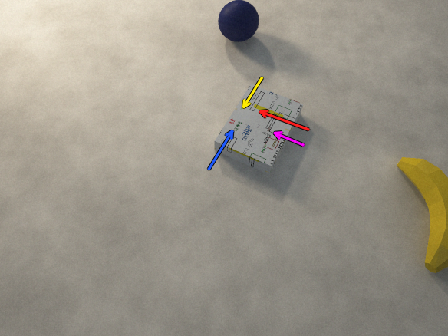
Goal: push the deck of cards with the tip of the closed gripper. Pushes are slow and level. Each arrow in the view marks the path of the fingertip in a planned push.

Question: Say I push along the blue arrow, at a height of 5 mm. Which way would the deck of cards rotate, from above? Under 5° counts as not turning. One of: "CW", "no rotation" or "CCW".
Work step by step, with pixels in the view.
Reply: The push goes from (209, 168) to (232, 131).
In the view, it goes mostly up.
The center of mass is at (259, 126).
The push's line passes left of the center of mass.
Pushing up, left of the center of mass, turns it clockwise.
Answer: CW
